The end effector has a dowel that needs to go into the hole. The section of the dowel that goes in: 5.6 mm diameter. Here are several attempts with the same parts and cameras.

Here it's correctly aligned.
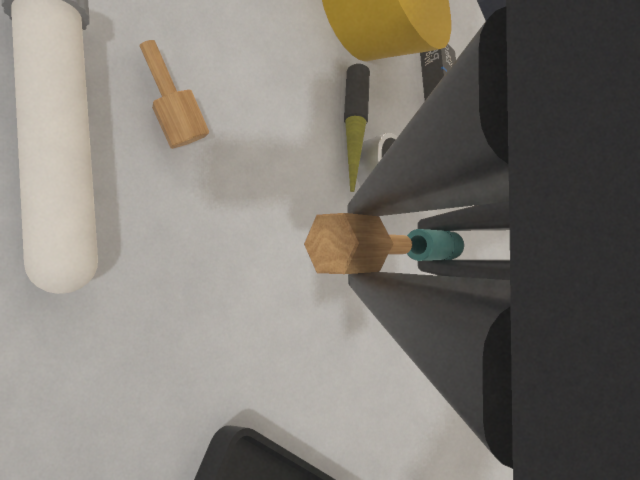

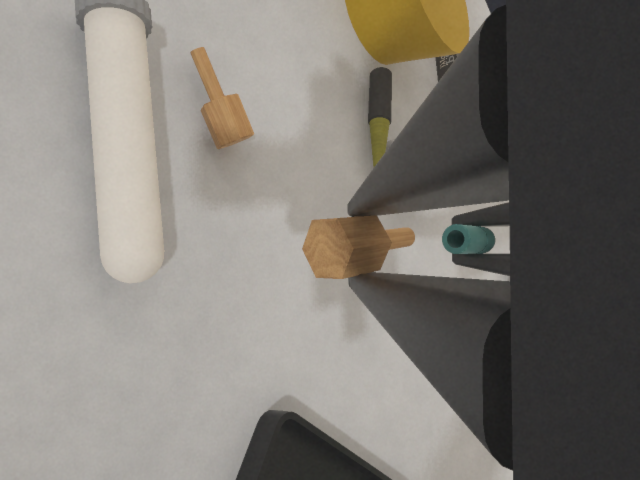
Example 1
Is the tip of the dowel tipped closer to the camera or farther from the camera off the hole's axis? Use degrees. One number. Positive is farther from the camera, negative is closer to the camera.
-4

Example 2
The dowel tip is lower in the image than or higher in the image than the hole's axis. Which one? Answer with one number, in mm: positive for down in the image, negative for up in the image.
0.0

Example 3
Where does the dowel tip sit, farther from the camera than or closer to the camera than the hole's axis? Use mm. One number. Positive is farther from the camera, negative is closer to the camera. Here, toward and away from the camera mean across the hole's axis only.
3.8
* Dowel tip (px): [406, 236]
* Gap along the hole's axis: 26.8 mm

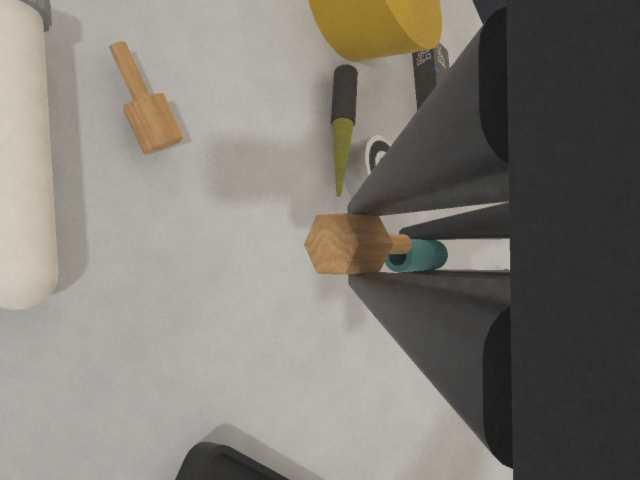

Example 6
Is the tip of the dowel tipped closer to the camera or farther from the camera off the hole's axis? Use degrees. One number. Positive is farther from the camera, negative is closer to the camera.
0

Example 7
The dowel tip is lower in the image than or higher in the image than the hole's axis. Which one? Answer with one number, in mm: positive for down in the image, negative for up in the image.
-3.4

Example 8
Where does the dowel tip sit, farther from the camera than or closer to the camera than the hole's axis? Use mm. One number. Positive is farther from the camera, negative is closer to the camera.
-2.1
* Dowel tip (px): [403, 244]
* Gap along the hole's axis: 0.2 mm

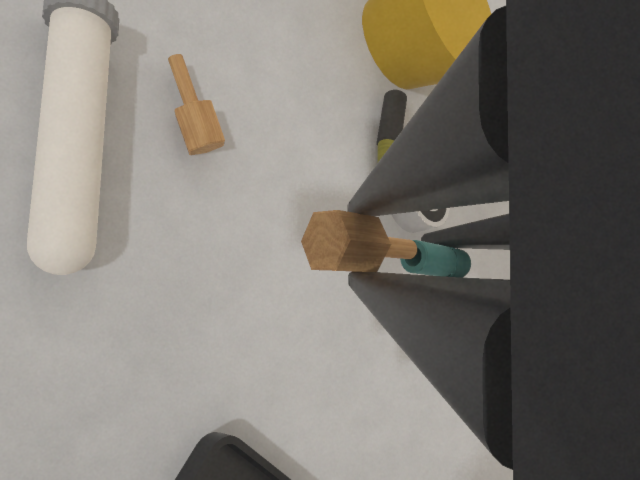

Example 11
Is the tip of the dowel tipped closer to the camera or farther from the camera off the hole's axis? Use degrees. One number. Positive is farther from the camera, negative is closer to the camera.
3

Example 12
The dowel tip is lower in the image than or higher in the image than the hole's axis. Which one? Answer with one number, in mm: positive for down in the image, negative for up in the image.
-1.8

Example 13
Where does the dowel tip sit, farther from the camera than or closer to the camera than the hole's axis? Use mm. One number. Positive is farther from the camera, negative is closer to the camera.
-0.6
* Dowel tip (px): [408, 249]
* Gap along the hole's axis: 3.5 mm

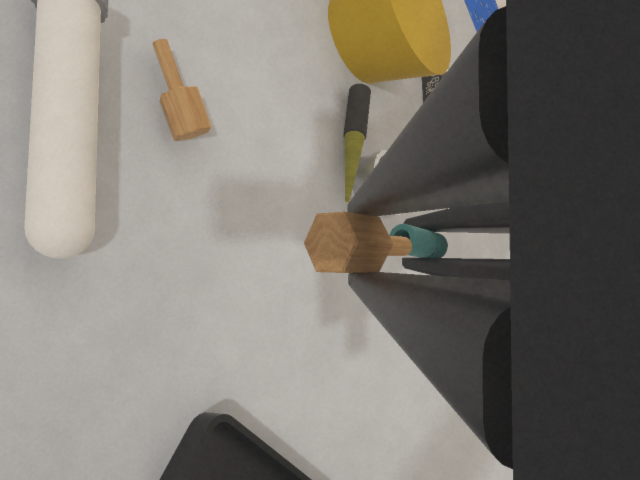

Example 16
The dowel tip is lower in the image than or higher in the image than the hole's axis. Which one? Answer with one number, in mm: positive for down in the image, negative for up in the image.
2.2

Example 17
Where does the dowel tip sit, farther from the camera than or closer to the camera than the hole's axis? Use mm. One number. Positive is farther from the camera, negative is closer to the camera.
-7.6
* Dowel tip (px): [403, 246]
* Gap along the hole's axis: 11.4 mm

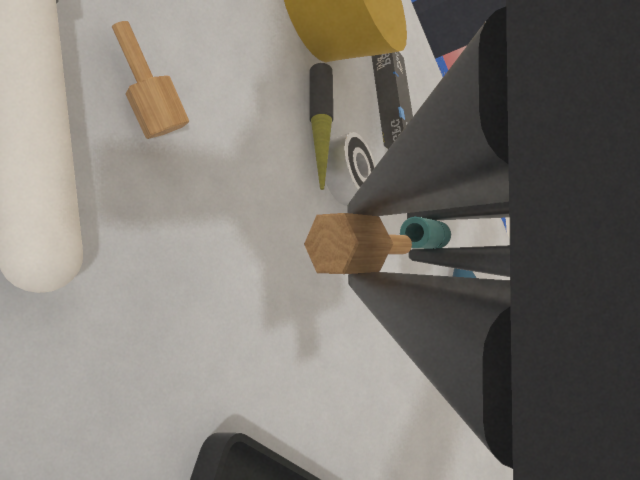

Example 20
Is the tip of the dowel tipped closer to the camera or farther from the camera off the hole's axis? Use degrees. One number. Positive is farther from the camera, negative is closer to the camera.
-8

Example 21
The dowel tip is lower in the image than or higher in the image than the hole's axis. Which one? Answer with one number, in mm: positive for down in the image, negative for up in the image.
3.9

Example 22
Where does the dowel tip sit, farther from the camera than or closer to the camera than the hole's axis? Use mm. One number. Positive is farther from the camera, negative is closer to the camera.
0.0
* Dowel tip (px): [403, 244]
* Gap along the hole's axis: 9.4 mm

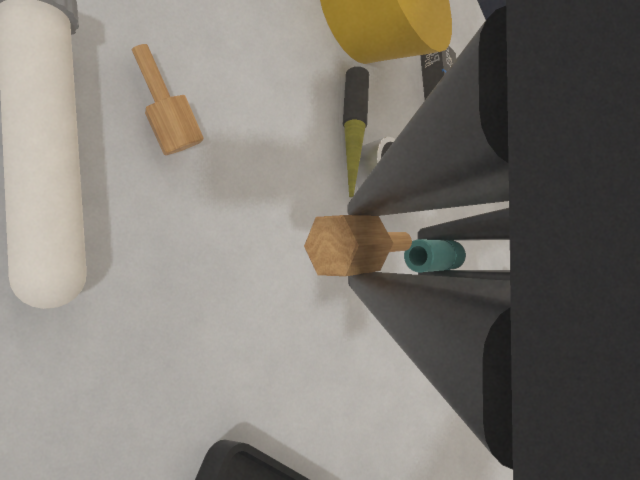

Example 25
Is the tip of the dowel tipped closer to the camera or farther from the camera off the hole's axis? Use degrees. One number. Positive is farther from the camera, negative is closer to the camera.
0

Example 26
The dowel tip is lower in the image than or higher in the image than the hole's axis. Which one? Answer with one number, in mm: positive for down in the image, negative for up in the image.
-4.3

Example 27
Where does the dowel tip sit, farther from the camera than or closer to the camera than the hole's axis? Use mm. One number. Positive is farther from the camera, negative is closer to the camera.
2.0
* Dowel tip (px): [403, 241]
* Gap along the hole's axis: 5.6 mm

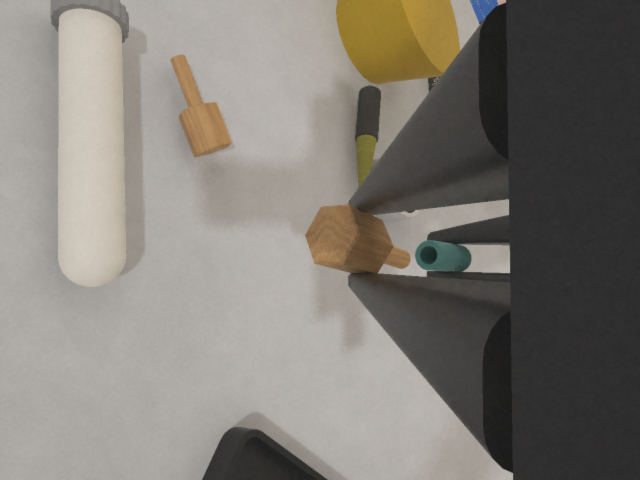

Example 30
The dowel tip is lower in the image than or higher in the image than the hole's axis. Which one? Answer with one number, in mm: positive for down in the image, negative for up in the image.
2.1

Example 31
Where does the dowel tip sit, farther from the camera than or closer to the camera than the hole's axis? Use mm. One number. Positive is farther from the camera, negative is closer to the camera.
-0.4
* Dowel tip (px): [401, 259]
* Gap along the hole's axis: 18.2 mm
